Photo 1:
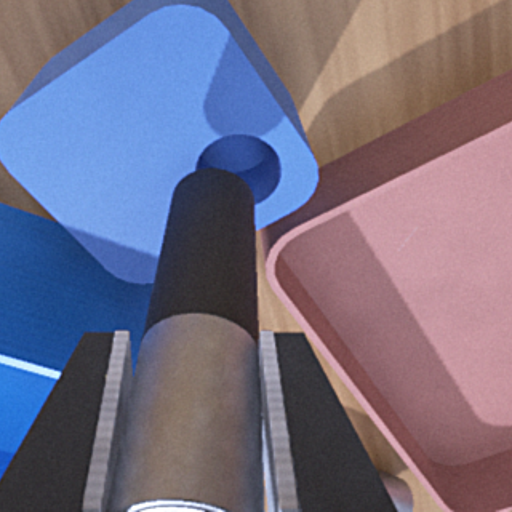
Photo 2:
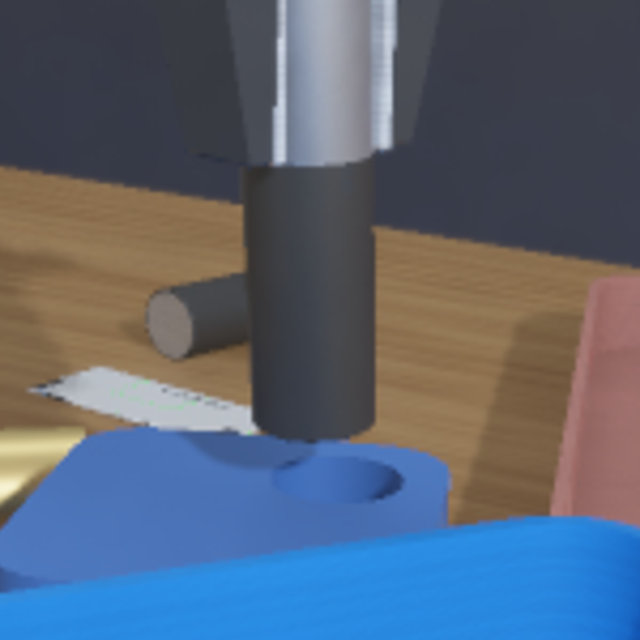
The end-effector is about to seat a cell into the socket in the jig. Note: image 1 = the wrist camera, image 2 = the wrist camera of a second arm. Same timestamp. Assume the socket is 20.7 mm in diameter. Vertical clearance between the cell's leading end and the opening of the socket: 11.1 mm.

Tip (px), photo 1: (212, 202)
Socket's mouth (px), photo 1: (238, 172)
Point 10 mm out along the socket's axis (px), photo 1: (241, 196)
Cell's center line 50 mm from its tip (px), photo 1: (193, 419)
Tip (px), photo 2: (314, 420)
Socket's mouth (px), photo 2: (337, 478)
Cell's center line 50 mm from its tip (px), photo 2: (304, 76)
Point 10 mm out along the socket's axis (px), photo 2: (338, 417)
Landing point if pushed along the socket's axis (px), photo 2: (313, 490)
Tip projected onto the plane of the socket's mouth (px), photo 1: (212, 175)
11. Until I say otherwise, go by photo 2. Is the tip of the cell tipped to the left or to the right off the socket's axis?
Right
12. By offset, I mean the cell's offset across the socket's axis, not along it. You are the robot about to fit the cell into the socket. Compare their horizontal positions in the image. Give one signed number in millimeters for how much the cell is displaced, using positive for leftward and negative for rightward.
+4 mm
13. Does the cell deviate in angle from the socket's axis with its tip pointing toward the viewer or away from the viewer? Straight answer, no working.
Away
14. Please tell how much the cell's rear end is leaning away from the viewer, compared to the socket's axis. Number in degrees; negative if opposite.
-3
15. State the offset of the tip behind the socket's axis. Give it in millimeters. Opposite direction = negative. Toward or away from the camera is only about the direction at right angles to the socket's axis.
-5
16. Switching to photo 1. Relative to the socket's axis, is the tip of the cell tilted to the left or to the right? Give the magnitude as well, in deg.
Right, 4°
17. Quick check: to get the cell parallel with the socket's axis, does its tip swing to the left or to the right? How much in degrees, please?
Left, 4°
